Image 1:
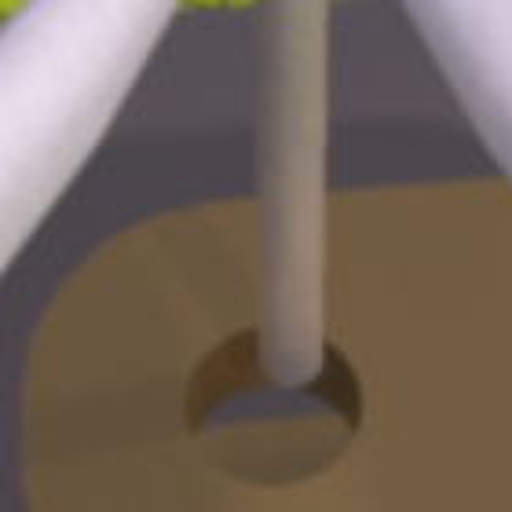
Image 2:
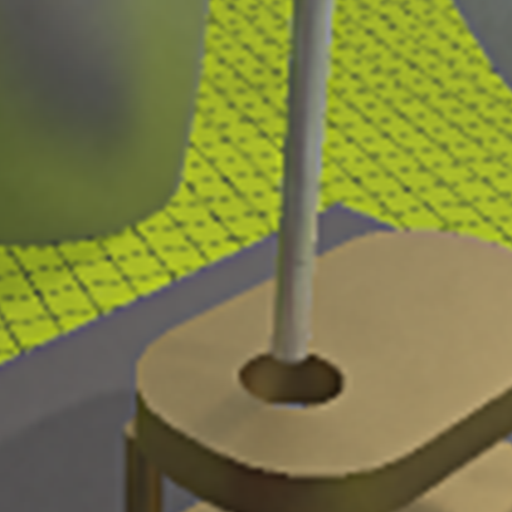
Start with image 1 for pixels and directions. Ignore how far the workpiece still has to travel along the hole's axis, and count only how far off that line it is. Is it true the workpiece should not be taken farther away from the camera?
Yes
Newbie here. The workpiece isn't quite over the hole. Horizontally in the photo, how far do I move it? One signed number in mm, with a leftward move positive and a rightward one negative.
+1.2 mm
